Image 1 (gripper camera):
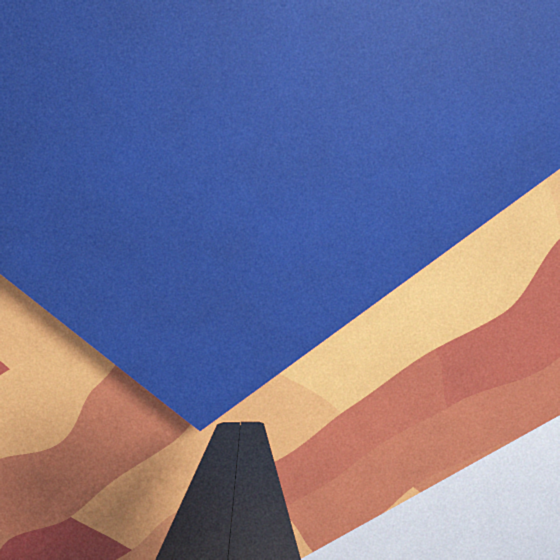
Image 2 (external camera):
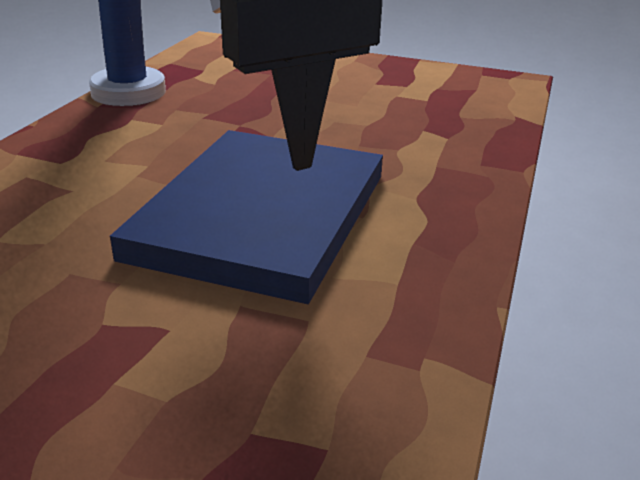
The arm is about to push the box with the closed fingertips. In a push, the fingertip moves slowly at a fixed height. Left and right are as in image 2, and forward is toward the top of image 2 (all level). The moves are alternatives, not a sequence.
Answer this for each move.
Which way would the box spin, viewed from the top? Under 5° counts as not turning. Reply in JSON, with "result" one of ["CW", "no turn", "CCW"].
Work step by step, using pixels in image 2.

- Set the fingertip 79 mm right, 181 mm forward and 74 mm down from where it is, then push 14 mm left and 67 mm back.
Center of mass: (261, 202)
Path: (382, 156) to (373, 186)
Looking along the push, its line passes 91 mm left of the center of mass.
Pushing on the left turns it clockwise.
Answer: {"result": "CW"}

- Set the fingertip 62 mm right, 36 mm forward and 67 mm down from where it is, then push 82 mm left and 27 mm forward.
Center of mass: (261, 202)
Path: (375, 223) to (279, 205)
The line of the push goes through the center of mass.
That leaves almost no lever to turn it.
Answer: {"result": "no turn"}

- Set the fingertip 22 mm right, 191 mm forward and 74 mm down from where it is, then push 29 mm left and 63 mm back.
Center of mass: (261, 202)
Path: (326, 151) to (297, 178)
Looking along the push, its line passes 2 mm left of the center of mass.
That leaves almost no lever to turn it.
Answer: {"result": "no turn"}

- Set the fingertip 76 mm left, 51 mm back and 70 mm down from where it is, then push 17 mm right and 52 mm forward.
Center of mass: (261, 202)
Path: (196, 283) to (228, 245)
The line of the push goes through the center of mass.
That leaves almost no lever to turn it.
Answer: {"result": "no turn"}

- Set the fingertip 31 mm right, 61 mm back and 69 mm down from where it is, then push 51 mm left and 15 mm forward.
Center of mass: (261, 202)
Path: (342, 292) to (271, 279)
Looking along the push, its line passes 106 mm left of the center of mass.
Pushing on the left turns it clockwise.
Answer: {"result": "CW"}
